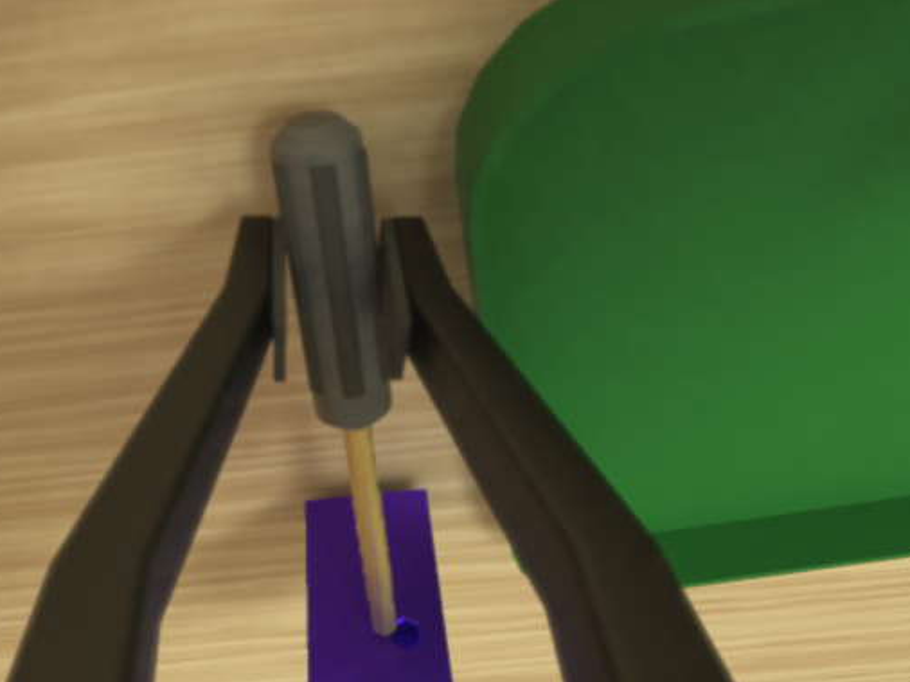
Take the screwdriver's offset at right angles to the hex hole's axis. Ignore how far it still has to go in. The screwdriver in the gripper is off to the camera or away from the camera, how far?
Away from the camera, 1.4 mm.

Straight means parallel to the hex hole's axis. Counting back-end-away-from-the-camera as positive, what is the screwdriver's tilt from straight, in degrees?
15 degrees

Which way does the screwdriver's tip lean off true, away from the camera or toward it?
Toward

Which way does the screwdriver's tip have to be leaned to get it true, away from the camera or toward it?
Away

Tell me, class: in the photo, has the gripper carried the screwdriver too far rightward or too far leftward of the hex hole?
It has carried it too far leftward.

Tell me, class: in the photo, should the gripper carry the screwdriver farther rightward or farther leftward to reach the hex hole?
It should carry it farther rightward.
